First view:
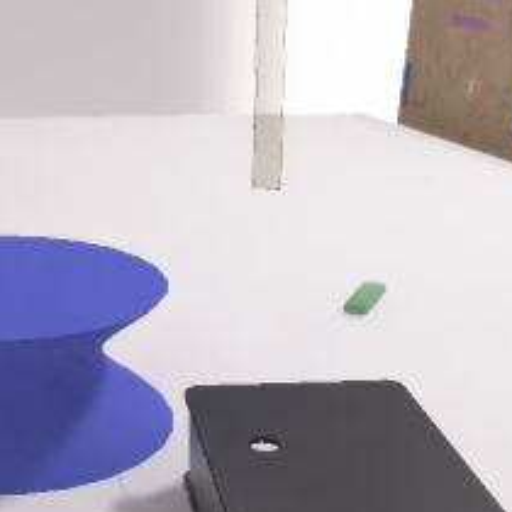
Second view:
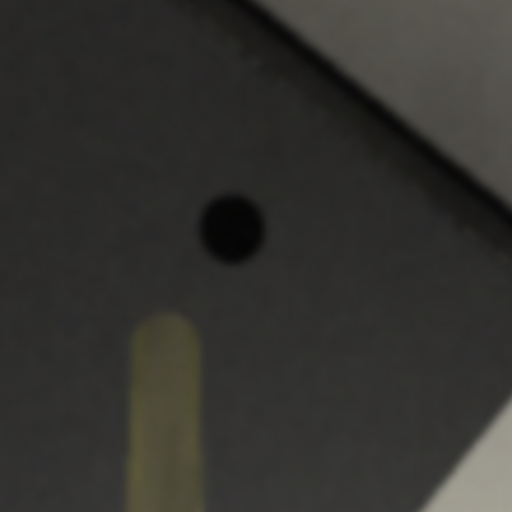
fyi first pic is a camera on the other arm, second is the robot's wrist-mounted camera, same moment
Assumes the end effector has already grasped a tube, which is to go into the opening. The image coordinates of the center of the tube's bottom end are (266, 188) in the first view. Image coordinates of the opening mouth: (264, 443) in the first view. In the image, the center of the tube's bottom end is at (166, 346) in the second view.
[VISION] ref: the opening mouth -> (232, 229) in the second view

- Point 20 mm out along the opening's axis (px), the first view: (268, 376)
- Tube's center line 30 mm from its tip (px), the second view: (165, 464)
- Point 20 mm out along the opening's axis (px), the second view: (214, 270)
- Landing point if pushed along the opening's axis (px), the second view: (234, 192)
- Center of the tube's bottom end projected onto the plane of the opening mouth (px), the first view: (252, 448)

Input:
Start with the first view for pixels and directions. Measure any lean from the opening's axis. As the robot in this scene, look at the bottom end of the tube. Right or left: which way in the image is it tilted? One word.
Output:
right

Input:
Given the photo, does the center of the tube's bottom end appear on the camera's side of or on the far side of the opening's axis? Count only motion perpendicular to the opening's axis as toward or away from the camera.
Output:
Camera's side

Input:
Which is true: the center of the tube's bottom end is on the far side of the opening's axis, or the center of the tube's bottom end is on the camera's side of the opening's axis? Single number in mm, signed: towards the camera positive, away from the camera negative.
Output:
+3.3

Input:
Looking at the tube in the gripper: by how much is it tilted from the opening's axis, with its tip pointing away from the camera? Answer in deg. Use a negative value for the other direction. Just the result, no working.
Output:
-9
